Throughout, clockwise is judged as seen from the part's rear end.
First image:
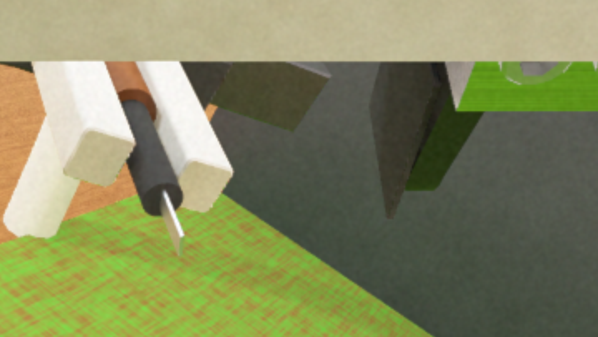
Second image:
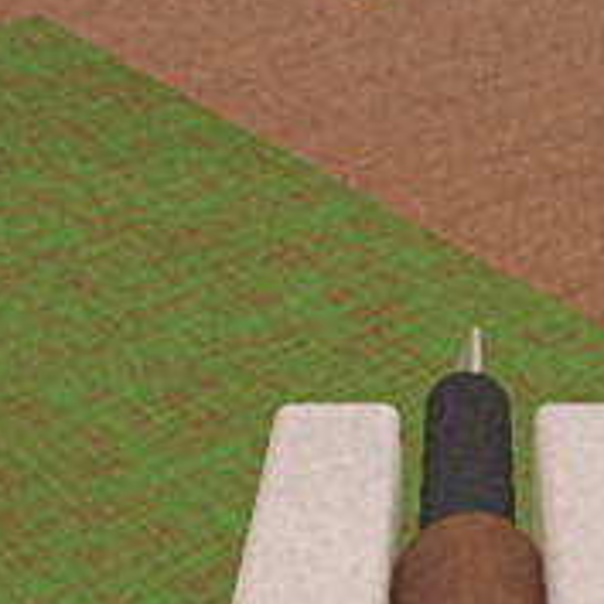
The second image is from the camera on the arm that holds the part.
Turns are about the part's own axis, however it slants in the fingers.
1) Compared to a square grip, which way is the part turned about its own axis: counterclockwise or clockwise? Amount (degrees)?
Clockwise, 24 degrees

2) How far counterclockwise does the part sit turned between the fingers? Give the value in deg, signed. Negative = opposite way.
-24
